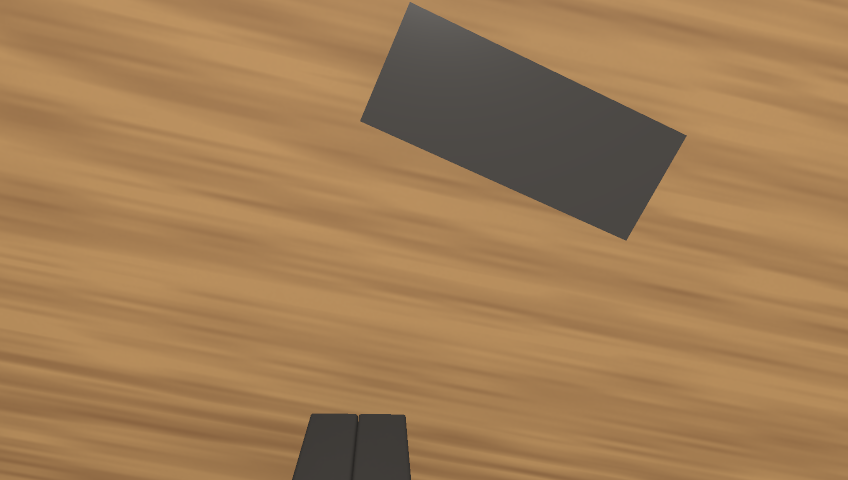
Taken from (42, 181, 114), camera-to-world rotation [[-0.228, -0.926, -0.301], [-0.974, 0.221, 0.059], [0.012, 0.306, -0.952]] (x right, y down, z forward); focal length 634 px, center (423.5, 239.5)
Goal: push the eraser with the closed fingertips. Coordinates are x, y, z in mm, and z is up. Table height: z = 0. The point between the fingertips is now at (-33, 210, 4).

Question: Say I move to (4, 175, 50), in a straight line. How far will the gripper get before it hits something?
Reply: All the way

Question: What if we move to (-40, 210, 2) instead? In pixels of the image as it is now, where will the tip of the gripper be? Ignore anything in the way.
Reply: (369, 466)
